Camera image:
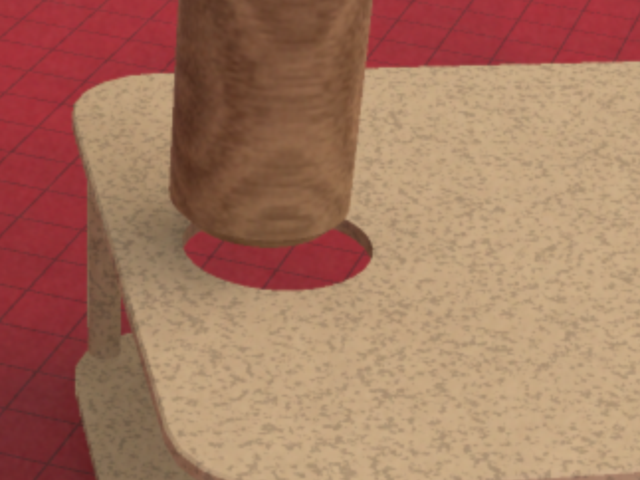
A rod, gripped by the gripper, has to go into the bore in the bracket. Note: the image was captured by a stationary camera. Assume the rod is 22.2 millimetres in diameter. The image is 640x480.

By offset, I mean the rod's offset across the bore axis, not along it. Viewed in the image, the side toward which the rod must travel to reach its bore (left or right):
Right
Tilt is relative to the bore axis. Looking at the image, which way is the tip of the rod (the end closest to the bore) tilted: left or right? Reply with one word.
left
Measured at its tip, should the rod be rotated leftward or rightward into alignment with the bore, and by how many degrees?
Rightward, 2°
